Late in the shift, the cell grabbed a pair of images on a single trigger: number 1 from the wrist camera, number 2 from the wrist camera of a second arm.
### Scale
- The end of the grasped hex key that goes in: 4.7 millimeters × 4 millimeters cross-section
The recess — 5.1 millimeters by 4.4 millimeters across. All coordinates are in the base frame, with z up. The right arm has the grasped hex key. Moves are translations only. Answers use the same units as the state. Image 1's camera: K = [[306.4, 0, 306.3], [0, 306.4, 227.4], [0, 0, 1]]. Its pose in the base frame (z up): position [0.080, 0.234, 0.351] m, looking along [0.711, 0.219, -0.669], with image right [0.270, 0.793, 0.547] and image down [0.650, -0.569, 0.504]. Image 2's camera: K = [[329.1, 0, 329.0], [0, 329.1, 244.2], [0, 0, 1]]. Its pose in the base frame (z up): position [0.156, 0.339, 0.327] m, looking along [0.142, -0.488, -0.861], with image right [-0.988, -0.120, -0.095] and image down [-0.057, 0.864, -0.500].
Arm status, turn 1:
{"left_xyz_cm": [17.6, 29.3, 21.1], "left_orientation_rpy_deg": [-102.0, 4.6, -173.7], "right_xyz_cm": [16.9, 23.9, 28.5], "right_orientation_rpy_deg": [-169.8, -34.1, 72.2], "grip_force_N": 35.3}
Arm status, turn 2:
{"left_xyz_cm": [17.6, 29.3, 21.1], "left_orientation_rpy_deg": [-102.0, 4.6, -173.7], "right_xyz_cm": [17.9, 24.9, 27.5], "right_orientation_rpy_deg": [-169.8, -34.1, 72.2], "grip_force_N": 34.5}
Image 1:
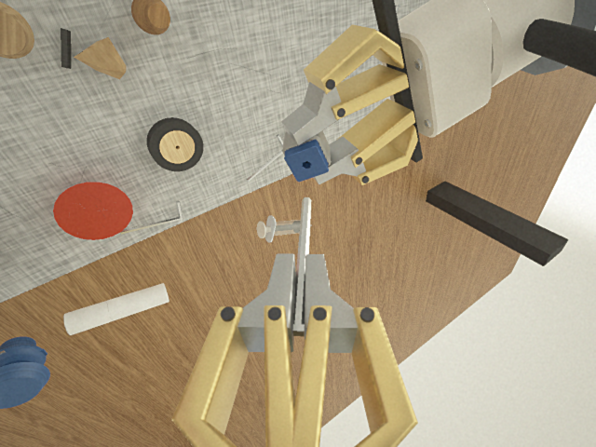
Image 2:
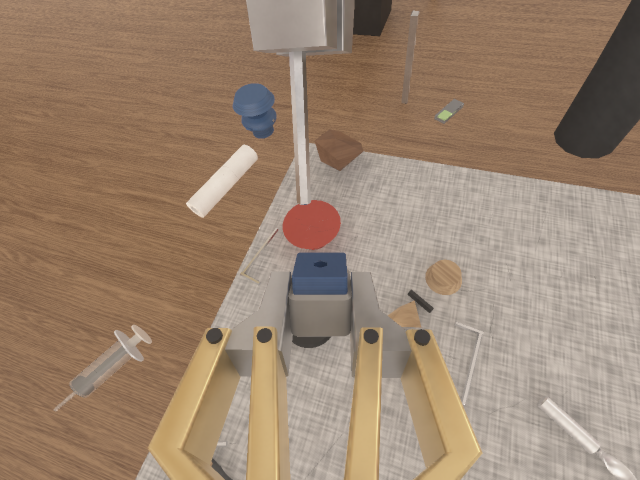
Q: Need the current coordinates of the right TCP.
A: [17.9, 24.9, 27.5]
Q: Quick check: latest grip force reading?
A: 34.5 N
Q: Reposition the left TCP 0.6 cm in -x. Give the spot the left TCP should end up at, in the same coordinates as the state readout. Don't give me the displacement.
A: [17.0, 29.3, 21.1]
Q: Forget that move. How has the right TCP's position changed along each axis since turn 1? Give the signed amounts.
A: [1.0, 1.0, -1.0]
